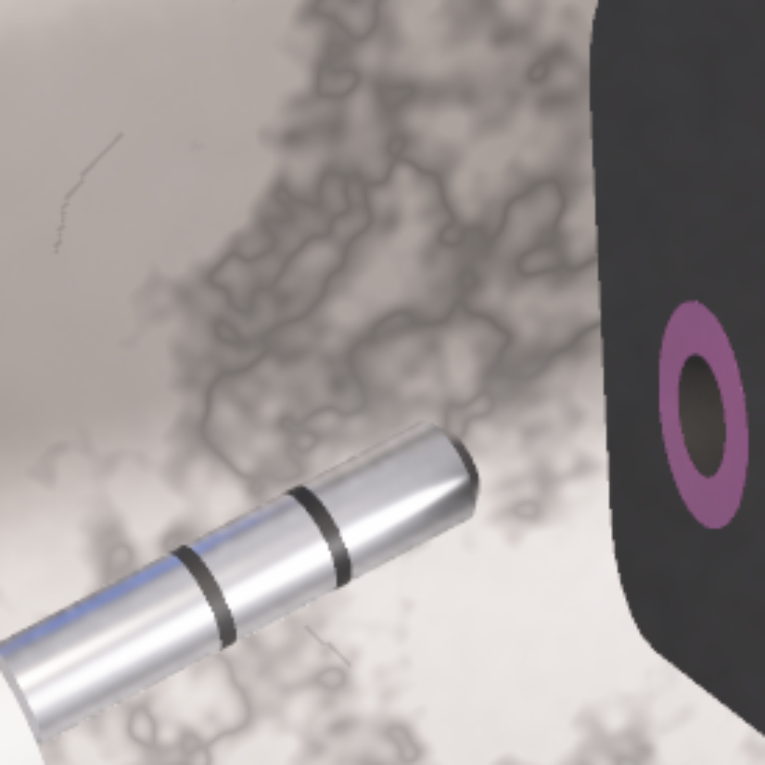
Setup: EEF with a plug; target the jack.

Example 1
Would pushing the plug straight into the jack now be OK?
Not yet. Tilt the plug's rear end 17.4° toward the top of the picture and 7.9° away from the viewer, pivoting on its tip. Move the plug 3 mm toward the viewer. Then push it straight in.
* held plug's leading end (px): [458, 463]
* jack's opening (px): [701, 416]
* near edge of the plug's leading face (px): [472, 459]
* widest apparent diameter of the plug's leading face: 77 px
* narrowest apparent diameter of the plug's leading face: 29 px
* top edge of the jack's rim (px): [693, 353]
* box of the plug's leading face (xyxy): [436, 428, 480, 497]
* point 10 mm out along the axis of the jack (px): [522, 447]
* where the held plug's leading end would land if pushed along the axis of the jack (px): [682, 424]
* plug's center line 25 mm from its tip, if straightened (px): [29, 538]
